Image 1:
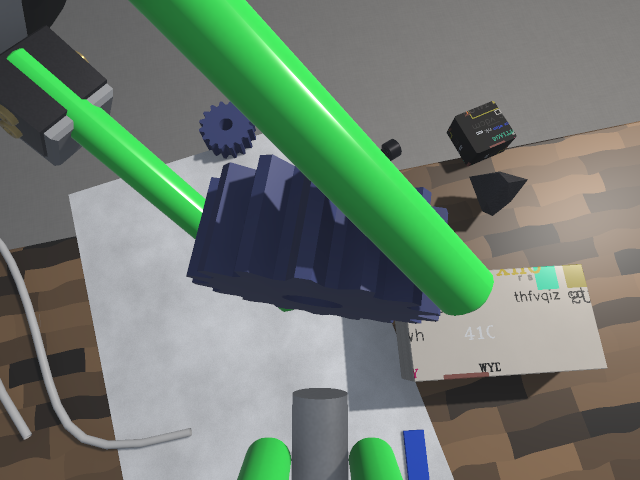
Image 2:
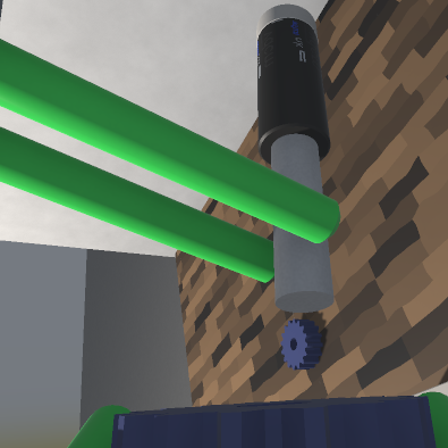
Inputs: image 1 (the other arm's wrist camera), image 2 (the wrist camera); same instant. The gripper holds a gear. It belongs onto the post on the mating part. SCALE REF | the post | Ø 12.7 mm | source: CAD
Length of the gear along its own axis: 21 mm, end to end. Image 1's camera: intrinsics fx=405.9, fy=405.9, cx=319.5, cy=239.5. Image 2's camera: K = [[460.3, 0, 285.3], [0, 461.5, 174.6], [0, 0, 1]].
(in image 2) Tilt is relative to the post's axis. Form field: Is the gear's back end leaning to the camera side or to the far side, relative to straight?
The back end leans 11° to the far side.
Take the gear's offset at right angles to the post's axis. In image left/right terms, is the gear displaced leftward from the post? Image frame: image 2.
Yes
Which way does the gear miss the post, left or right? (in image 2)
left
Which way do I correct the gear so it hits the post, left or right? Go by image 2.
right
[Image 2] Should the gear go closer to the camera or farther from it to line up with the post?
Farther
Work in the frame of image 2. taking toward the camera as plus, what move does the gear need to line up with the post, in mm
-6.4 mm
